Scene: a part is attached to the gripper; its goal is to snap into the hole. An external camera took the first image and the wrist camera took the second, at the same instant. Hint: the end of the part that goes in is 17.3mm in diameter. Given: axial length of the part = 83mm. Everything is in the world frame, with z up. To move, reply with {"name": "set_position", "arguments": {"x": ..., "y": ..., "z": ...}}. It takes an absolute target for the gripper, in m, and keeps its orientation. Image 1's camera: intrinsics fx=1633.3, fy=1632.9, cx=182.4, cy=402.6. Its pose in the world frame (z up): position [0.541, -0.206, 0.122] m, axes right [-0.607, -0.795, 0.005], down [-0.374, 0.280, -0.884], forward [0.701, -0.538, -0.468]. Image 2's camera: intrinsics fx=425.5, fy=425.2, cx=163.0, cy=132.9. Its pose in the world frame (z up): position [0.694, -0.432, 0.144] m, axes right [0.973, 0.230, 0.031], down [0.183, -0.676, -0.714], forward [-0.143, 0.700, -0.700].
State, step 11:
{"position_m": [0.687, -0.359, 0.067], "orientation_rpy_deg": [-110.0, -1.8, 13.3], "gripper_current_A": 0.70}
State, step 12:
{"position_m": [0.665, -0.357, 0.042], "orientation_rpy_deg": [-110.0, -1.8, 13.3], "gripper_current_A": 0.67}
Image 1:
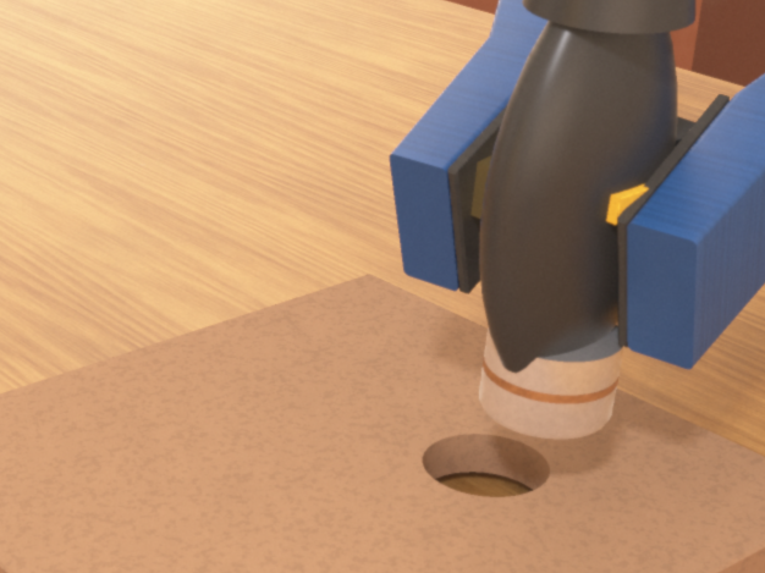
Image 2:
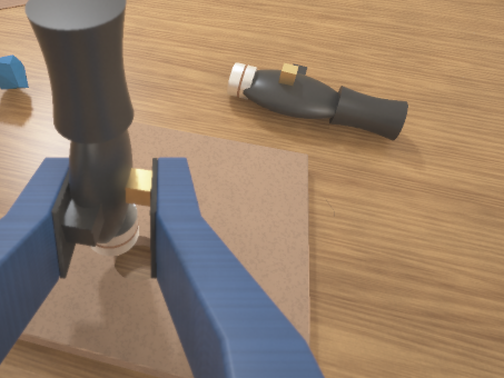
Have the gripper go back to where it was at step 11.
{"name": "set_position", "arguments": {"x": 0.687, "y": -0.359, "z": 0.067}}
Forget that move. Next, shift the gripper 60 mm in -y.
{"name": "set_position", "arguments": {"x": 0.665, "y": -0.417, "z": 0.042}}
